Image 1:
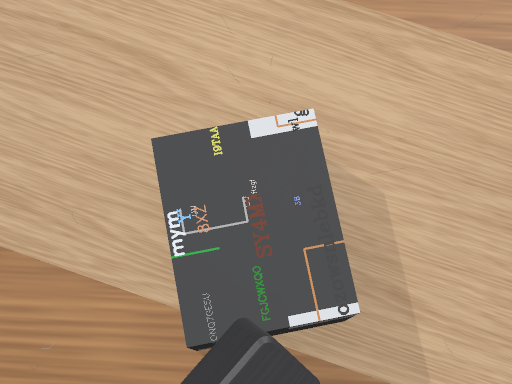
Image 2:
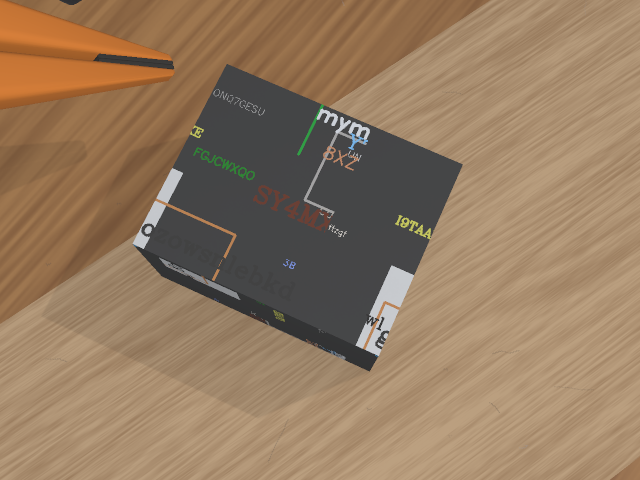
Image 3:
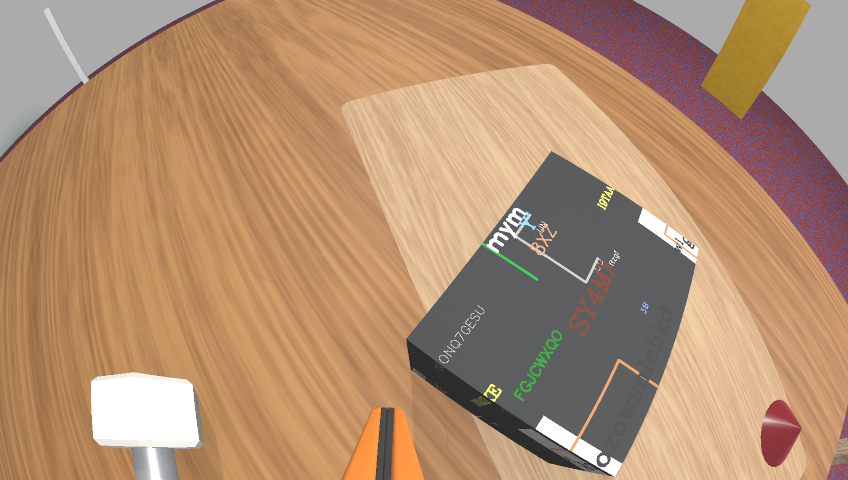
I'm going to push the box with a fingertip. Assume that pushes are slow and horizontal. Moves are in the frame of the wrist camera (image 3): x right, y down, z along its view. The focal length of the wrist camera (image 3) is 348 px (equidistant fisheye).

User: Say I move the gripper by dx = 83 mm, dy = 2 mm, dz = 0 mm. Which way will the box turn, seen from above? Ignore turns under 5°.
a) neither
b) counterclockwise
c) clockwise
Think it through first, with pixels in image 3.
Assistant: The push goes from [388, 412] to [618, 400].
In image 3, it goes mostly right.
The center of mass is at [558, 316]. Projected to the push's height, it's at [585, 292].
The push's line passes below the center of mass.
Pushing right, below the center of mass, turns it counterclockwise.
Answer: b
